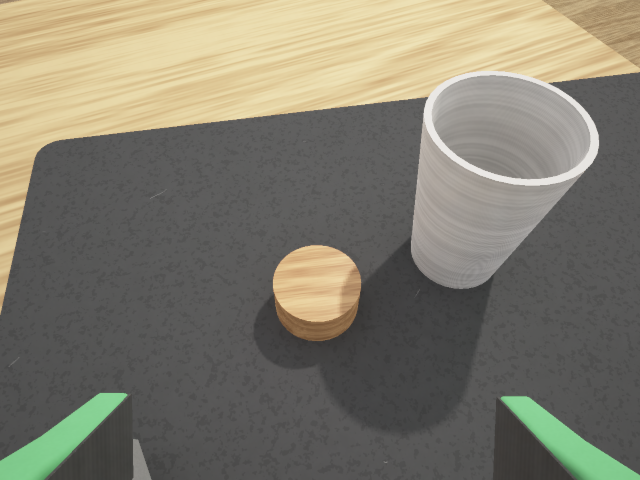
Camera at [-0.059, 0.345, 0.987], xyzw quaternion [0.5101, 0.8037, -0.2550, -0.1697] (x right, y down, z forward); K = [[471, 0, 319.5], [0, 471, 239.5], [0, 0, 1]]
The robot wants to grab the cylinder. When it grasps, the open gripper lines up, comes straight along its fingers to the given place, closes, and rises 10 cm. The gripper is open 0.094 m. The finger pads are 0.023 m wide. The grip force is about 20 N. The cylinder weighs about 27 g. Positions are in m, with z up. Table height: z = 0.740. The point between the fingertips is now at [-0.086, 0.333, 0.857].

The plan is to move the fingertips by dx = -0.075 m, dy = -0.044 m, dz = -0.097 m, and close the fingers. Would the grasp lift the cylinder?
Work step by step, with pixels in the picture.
Open fingertips: [211, 309] and [387, 311]
Their height above the table: 0.020 m
Way in: clear.
The fingers overlap it by 0.008 m from their tips.
They meet a corner or a slope.
That's too steep for friction to hold.
Answer: No.
